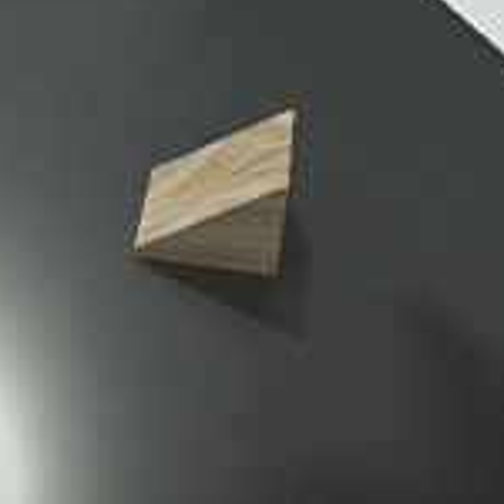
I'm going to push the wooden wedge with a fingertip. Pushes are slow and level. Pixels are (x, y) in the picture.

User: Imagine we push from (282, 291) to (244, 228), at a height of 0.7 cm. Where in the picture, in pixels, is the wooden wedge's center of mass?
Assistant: (232, 197)

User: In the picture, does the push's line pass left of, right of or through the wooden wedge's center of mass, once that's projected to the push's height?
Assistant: Through it

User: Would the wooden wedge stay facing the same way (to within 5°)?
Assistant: Yes
